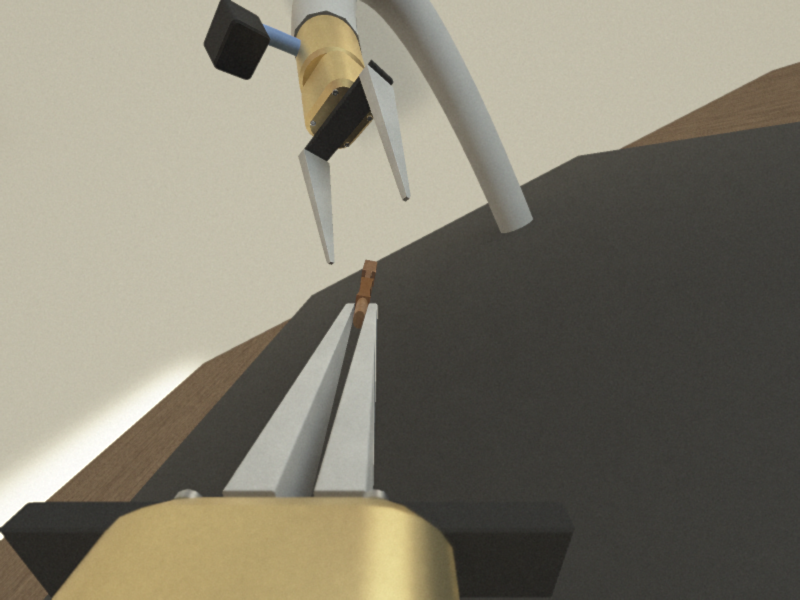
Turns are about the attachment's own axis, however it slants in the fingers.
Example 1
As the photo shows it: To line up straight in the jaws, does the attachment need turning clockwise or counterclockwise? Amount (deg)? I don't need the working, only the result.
counterclockwise, 11°

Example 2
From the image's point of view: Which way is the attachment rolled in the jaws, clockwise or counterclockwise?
clockwise

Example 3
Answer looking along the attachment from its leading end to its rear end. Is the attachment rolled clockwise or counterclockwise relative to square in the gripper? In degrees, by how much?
counterclockwise, 11°
